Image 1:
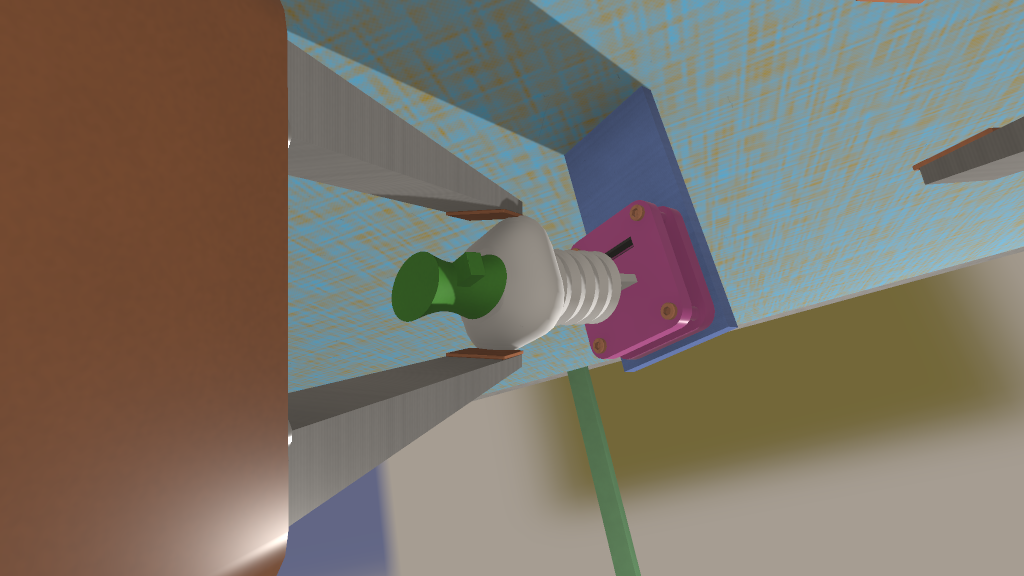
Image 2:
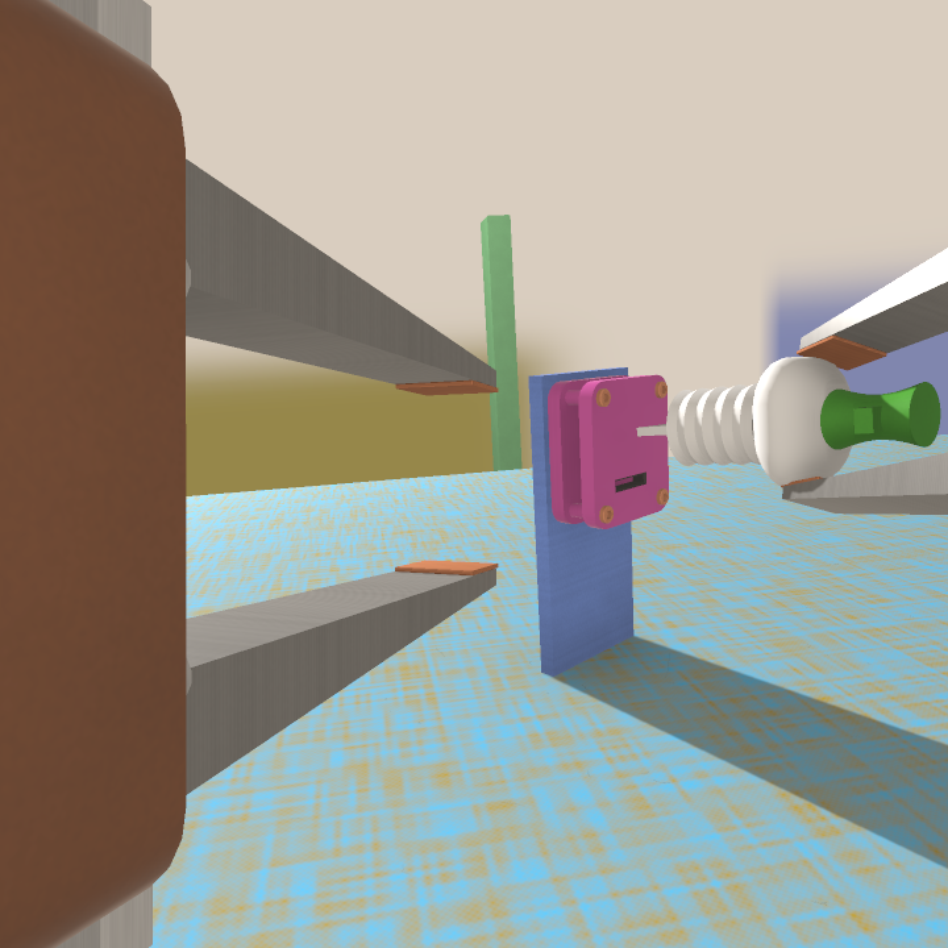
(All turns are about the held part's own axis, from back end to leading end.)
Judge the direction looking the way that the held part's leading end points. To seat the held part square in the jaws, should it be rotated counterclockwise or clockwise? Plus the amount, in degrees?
Clockwise, 23°
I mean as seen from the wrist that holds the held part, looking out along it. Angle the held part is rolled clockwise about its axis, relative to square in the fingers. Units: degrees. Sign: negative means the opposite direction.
-23
